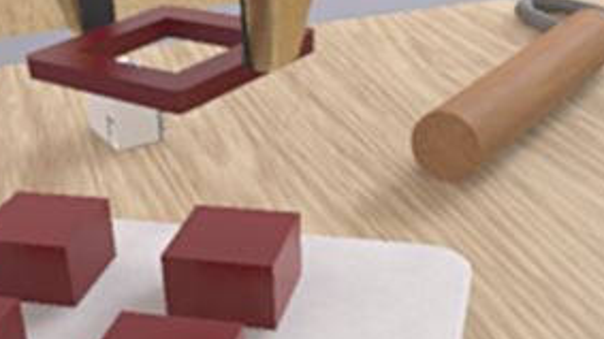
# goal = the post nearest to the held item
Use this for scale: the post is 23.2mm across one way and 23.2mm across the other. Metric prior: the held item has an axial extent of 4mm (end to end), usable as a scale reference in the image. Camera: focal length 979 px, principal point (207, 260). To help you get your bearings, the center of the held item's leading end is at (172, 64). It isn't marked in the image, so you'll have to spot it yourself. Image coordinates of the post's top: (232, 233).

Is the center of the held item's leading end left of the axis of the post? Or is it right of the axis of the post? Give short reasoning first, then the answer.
Lower end at (172, 64), post at (232, 233)
Gap along the axis ≈ 38.4 mm
Pushed straight on, it lands at (189, 251)
Its miss has a component of 43.6 px left
Scale that way ≈ 4.95 px/mm
Offset = 43.6 / 4.95 = 8.8 mm
Answer: Left
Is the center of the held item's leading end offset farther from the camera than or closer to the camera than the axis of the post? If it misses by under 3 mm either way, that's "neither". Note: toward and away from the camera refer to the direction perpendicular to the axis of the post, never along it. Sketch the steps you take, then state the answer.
Lower end at (172, 64), post at (232, 233)
Gap along the axis ≈ 38.4 mm
Pushed straight on, it lands at (189, 251)
Its miss has a component of 14.5 px closer to the camera
Scale that way ≈ 2.34 px/mm
Offset = 14.5 / 2.34 = 6.2 mm
Answer: Closer
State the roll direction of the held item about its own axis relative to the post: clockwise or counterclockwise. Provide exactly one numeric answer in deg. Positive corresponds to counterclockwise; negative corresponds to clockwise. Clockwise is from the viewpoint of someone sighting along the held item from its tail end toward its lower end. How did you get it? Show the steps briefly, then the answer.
Across its lower end, its midline runs from (100, 49) to (255, 81)
Matched to the post, that would run from (77, 61) to (274, 68)
So it's rolled about 23° clockwise
Answer: -23
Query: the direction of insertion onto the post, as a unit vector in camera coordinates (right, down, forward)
[0.07, 0.87, 0.49]
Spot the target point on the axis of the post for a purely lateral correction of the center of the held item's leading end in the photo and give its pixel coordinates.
(220, 50)
